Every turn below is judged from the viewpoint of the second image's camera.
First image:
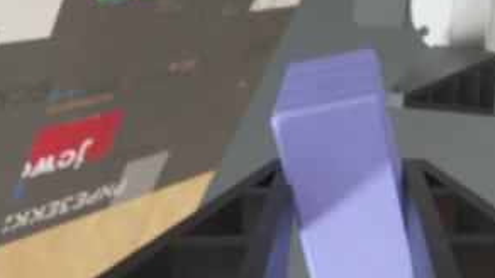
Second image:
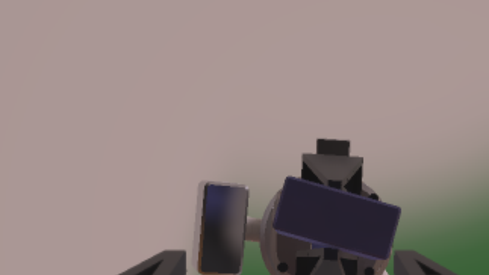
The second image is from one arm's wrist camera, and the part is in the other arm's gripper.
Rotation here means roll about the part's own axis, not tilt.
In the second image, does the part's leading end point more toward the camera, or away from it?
toward

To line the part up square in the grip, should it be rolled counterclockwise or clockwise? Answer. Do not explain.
counterclockwise
